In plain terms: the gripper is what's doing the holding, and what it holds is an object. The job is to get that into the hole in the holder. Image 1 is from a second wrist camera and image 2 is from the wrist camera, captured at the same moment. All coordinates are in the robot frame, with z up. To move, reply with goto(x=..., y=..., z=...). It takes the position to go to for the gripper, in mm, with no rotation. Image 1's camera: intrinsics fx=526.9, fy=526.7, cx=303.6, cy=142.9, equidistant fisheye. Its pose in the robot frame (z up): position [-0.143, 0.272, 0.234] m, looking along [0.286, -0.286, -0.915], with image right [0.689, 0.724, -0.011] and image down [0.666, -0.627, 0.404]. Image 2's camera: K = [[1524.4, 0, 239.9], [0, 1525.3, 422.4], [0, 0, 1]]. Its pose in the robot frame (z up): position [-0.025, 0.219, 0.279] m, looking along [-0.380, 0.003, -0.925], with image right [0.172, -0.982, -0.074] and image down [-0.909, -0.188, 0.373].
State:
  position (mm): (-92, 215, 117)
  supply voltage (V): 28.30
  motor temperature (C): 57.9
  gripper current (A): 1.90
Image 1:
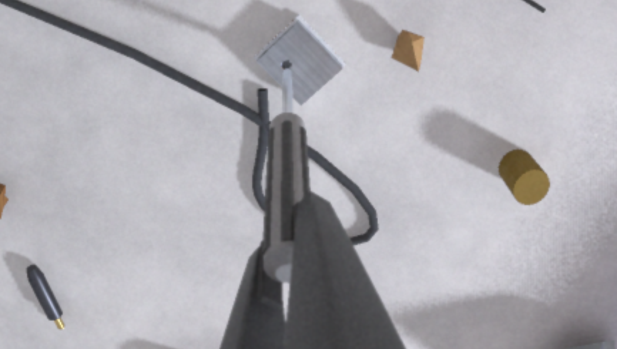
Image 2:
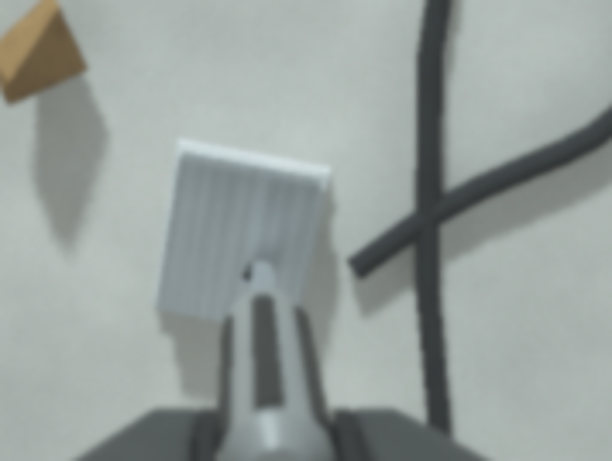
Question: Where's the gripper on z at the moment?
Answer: 117 mm
